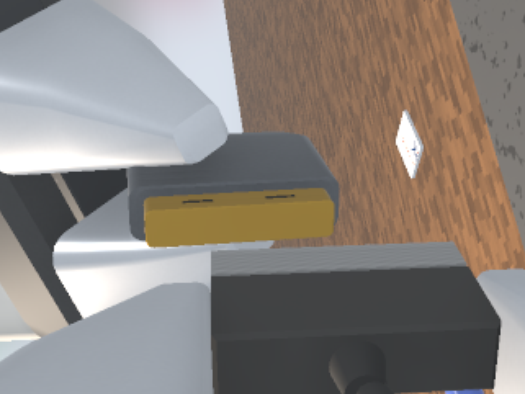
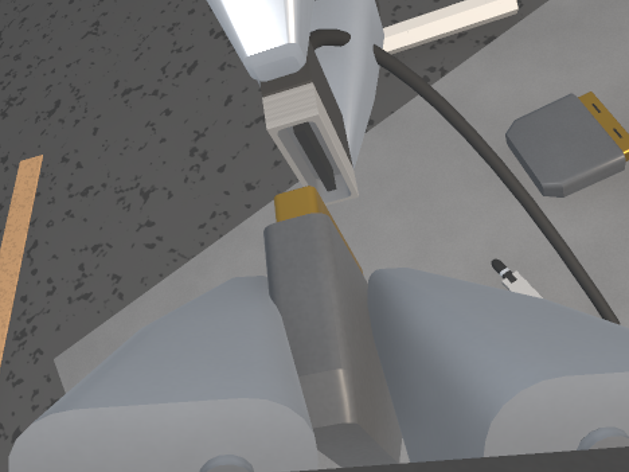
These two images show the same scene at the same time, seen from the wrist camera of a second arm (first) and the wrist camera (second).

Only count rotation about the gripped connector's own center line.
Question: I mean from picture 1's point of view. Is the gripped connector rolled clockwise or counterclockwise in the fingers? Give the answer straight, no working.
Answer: clockwise

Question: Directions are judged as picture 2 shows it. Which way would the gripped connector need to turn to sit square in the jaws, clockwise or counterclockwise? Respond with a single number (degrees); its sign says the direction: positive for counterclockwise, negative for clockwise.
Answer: -22

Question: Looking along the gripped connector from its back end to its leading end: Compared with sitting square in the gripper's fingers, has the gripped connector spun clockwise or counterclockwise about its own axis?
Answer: counterclockwise
